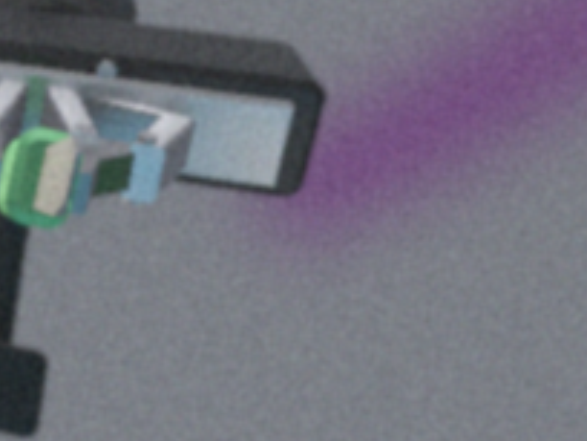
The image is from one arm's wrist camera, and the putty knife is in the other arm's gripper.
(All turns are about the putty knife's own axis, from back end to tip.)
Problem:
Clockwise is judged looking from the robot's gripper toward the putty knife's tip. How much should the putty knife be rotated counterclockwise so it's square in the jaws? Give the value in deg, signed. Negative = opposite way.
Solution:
-4
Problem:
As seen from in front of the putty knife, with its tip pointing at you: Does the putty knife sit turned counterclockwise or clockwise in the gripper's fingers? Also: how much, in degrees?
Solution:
Clockwise, 4°
